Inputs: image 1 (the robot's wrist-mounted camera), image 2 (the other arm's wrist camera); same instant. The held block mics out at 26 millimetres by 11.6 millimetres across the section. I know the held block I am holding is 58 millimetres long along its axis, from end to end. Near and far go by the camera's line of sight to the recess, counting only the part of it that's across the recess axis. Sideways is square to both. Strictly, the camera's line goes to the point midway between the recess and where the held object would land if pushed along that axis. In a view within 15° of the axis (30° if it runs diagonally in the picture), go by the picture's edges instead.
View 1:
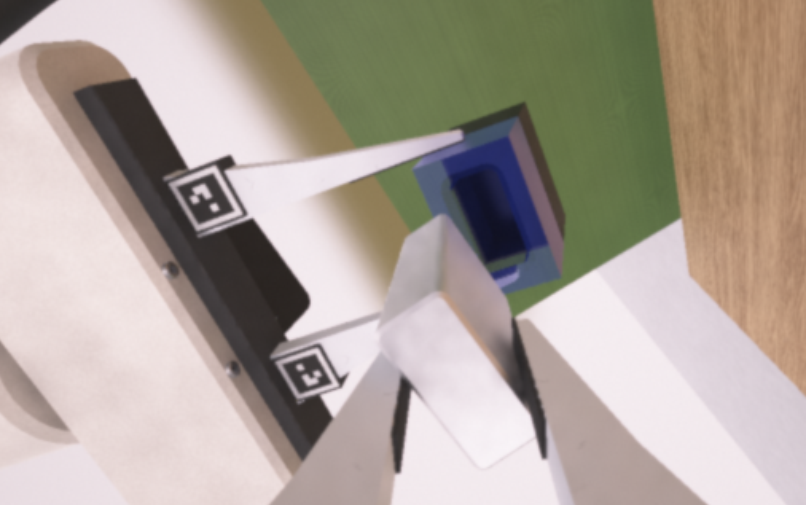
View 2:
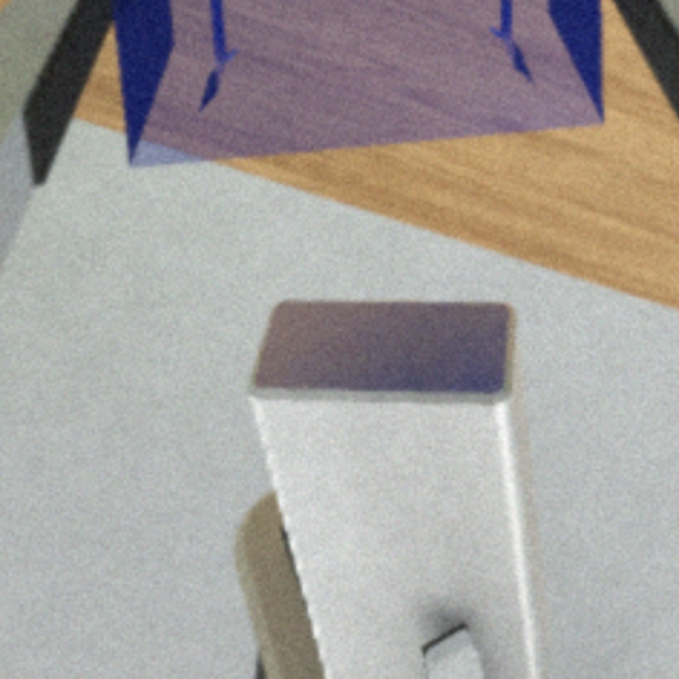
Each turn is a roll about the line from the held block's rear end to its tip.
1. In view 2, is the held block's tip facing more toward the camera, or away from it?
toward

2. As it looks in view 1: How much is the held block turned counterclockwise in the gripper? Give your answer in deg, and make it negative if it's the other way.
31

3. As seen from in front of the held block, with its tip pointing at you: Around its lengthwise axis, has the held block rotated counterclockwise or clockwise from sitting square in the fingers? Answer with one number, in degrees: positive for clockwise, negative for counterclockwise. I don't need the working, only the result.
31

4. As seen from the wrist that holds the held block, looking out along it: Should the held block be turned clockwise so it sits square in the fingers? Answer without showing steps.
yes

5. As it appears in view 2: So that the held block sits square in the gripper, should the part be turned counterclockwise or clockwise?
counterclockwise
